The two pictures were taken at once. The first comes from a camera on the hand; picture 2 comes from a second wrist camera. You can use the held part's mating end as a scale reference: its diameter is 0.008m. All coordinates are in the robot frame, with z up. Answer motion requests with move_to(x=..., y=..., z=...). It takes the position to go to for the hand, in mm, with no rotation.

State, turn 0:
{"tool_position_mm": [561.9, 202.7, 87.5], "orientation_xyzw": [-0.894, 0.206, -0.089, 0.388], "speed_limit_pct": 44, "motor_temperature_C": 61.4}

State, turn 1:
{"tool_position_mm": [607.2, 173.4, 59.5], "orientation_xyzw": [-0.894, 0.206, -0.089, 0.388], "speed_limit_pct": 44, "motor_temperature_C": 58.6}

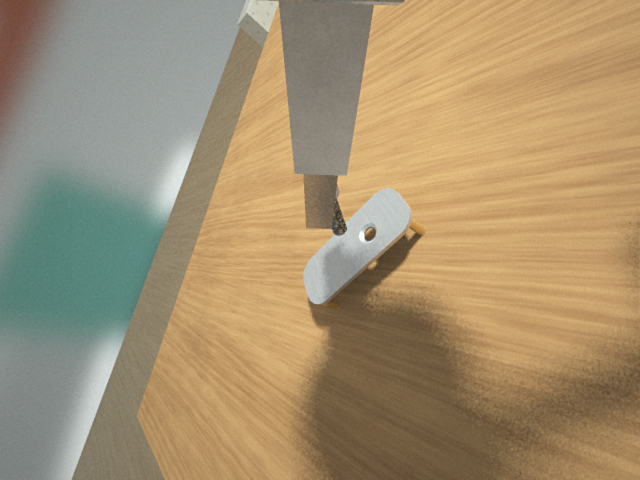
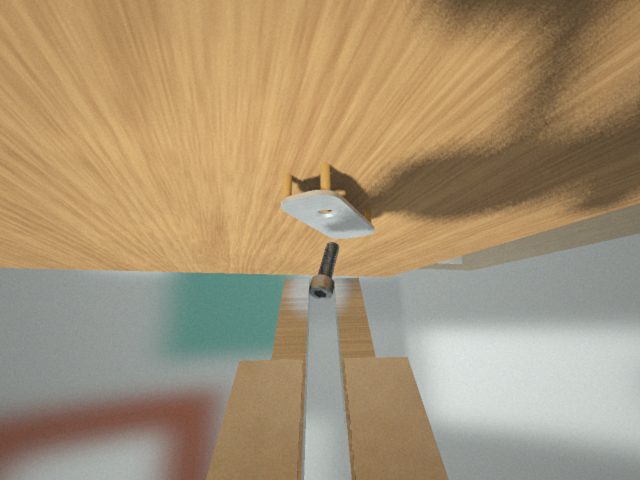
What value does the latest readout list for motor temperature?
58.6 C
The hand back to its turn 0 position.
move_to(x=561.9, y=202.7, z=87.5)
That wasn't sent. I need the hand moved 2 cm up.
move_to(x=607.2, y=173.4, z=79.5)
